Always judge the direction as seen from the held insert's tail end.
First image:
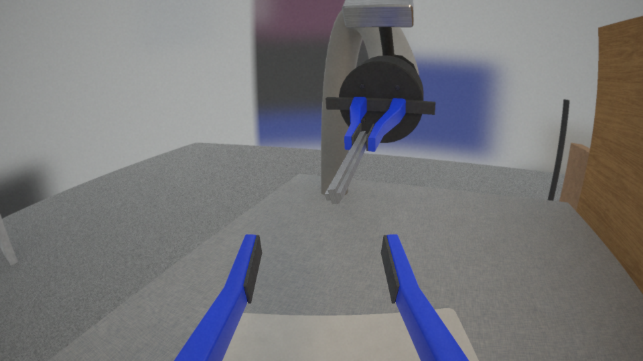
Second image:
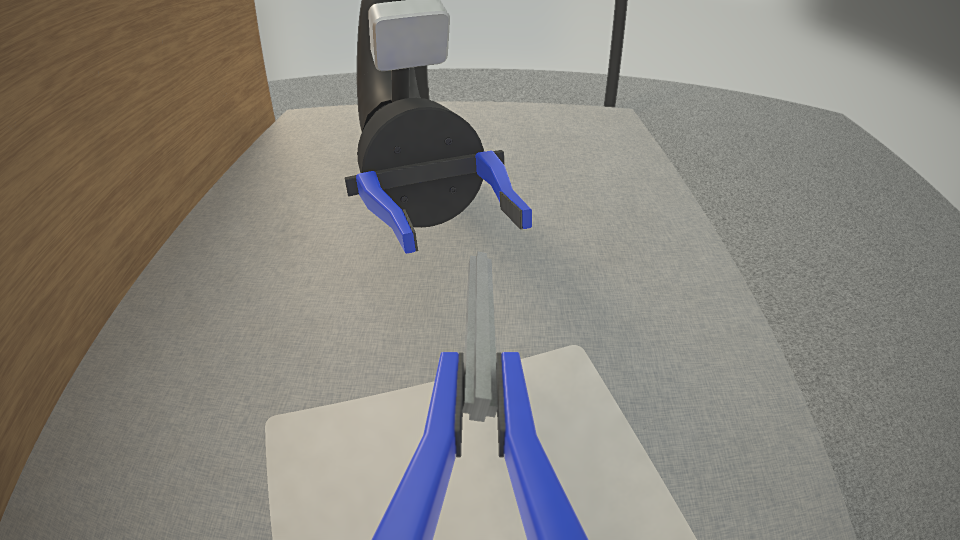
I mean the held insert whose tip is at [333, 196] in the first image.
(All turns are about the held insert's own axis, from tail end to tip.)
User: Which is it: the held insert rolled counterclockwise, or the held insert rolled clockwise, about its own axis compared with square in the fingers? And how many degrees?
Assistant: clockwise, 12°
